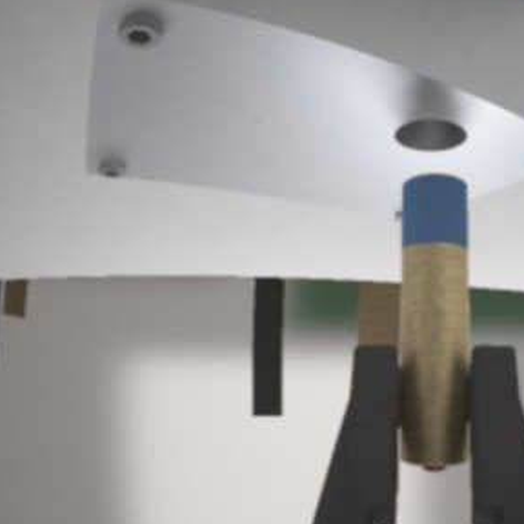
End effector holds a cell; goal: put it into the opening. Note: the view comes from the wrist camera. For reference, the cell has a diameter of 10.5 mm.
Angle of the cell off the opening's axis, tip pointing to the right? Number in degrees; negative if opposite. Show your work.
Tip at (434, 184)
30 mm back along its center line: (434, 370)
If it were straight, that would be at (434, 370)
The difference has a component of 0.0 px to the left
At about 6.56 px/mm, that's 0.0 / 6.56 = 0.0 mm
Its tail end leans asin(0.0 / 30) = 0° that way
=> 0
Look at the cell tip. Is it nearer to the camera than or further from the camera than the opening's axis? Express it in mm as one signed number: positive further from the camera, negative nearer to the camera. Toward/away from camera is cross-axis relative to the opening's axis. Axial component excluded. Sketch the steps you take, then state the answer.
Tip at (434, 184), opening at (430, 136)
Gap along the axis ≈ 8.0 mm
Pushed straight in, it lands at (434, 140)
Its miss has a component of 4.5 px further from the camera
Scale that way ≈ 2.71 px/mm
Offset = 4.5 / 2.71 = 1.7 mm
=> 1.7
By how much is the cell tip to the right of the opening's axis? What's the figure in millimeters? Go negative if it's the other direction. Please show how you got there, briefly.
Tip at (434, 184), opening at (430, 136)
Gap along the axis ≈ 8.0 mm
Pushed straight in, it lands at (434, 140)
Its miss has a component of 4.2 px to the right
Scale that way ≈ 6.11 px/mm
Offset = 4.2 / 6.11 = 0.7 mm
=> 0.7
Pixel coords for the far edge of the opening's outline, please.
(430, 151)
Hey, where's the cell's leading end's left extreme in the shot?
(403, 184)
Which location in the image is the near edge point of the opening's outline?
(430, 119)
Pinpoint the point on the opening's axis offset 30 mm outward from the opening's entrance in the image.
(430, 317)
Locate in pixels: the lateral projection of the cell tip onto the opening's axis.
(430, 180)
